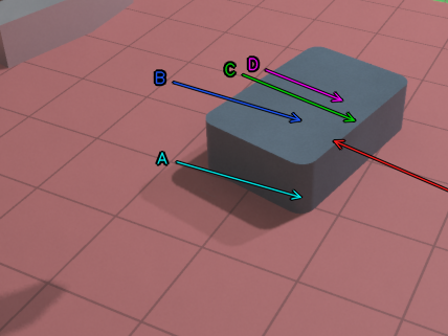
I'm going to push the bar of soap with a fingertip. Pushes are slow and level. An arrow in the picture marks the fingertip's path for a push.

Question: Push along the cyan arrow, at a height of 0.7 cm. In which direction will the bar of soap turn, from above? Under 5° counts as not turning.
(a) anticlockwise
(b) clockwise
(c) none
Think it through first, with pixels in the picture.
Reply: The push goes from [176, 162] to [300, 197].
In the picture, it goes mostly right.
The center of mass is at [310, 121]. Projected to the push's height, it's at [309, 130].
The push's line passes below the center of mass.
Pushing right, below the center of mass, turns it counterclockwise.
Answer: a
